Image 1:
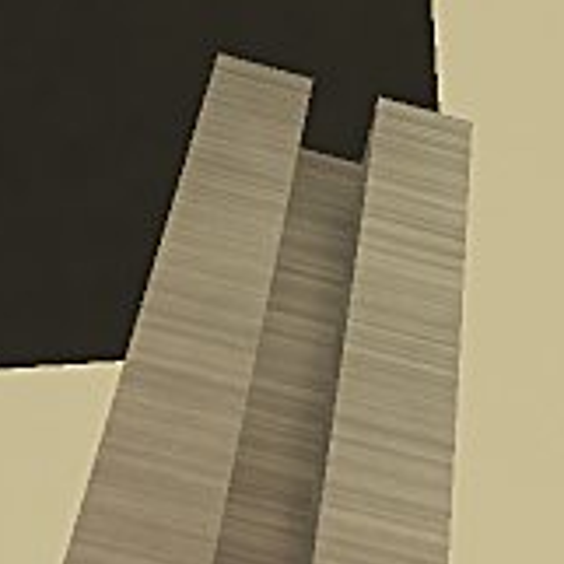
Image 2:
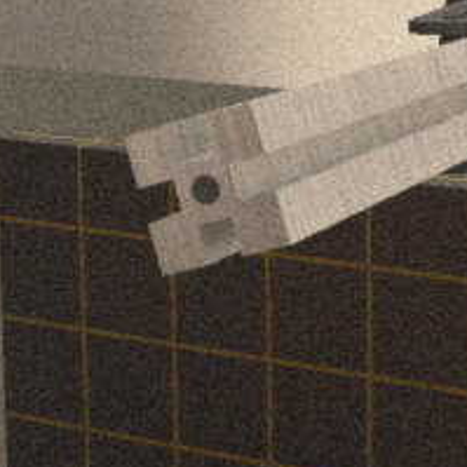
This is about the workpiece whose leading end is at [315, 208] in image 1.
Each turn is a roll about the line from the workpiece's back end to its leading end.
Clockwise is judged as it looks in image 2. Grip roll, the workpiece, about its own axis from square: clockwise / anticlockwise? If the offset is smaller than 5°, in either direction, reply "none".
anticlockwise

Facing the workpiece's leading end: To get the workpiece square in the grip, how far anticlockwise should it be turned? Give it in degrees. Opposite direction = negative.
-16
